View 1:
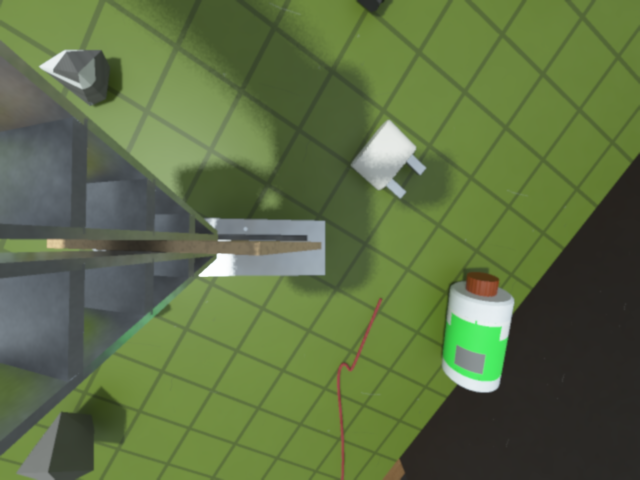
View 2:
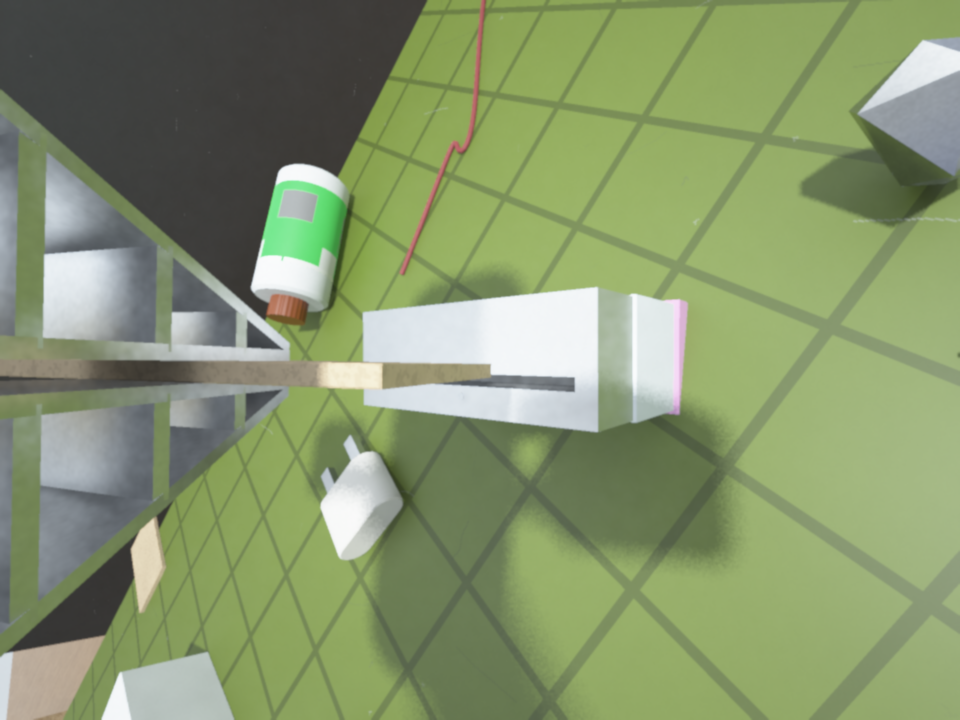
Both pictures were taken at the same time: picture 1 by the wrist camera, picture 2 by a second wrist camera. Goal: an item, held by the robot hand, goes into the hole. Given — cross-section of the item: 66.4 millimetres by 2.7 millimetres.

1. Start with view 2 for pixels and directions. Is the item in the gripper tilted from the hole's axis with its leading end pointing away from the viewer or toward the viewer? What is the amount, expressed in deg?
23° away
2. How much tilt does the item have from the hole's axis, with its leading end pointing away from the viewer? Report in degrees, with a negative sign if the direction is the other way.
23
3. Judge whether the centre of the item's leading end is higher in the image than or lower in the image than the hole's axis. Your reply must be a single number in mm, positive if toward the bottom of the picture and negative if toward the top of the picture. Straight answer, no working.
-4
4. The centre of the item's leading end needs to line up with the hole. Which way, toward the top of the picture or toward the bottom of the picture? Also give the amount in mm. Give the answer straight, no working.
4 mm down
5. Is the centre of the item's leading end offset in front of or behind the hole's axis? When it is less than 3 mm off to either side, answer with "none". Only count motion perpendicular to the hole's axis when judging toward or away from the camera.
behind
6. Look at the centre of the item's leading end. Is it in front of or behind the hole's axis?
behind
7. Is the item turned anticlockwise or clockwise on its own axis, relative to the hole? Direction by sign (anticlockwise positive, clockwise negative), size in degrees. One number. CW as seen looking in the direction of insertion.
-1
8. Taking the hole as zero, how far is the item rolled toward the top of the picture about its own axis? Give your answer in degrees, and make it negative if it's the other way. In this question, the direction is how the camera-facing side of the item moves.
-1
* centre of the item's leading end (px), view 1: (244, 243)
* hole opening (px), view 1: (245, 237)
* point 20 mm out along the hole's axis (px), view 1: (237, 235)
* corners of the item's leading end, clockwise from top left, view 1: (180, 239), (321, 241), (321, 249), (180, 245)
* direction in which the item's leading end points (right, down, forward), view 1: [0.29, 0.01, 0.96]
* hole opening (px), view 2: (461, 379)
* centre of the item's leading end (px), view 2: (345, 367)
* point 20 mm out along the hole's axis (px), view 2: (403, 383)
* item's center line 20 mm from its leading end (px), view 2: (280, 368)
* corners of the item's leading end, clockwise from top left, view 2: (226, 359), (490, 363), (490, 377), (226, 370)
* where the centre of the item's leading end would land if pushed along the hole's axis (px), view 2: (446, 364)
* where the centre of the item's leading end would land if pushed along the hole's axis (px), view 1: (255, 244)
